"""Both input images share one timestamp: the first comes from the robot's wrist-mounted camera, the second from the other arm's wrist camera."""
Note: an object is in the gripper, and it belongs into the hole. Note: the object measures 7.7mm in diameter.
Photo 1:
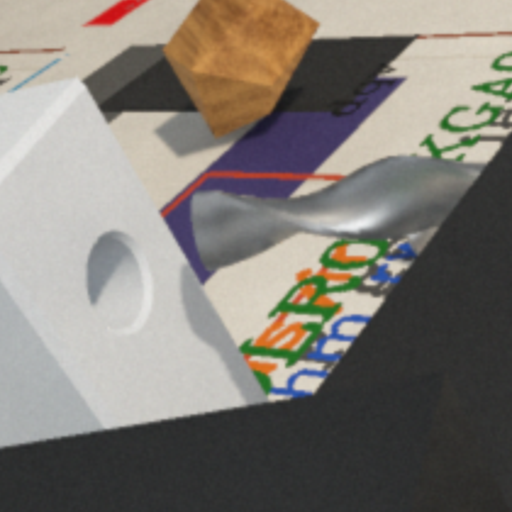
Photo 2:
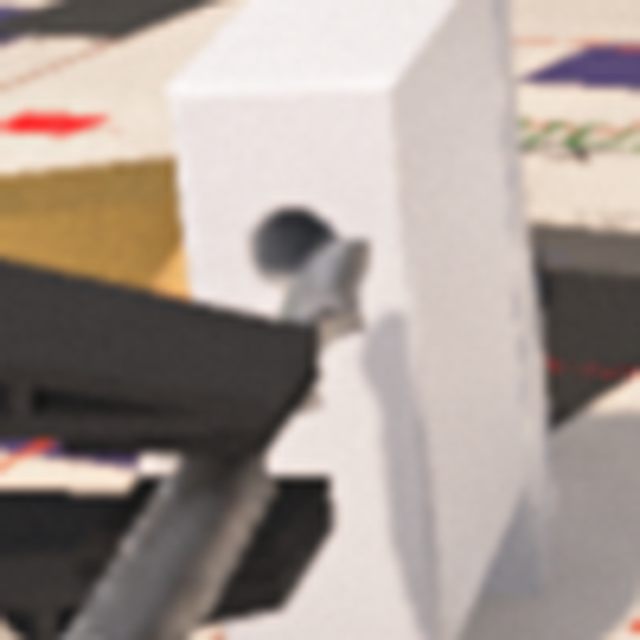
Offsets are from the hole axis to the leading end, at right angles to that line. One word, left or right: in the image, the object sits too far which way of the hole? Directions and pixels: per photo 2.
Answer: right
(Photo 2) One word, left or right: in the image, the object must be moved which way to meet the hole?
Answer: left
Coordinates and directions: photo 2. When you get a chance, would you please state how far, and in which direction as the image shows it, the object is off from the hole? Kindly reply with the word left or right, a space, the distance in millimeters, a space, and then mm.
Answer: right 6.0 mm
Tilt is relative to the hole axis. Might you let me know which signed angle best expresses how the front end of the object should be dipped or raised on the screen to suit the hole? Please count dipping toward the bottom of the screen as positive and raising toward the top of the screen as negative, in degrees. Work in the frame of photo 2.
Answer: +1.6°
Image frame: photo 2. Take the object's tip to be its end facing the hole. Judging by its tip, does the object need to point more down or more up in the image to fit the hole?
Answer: down
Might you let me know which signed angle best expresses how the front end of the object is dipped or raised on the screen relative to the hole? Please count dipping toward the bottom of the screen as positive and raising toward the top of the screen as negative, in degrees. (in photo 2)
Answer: -1.6°
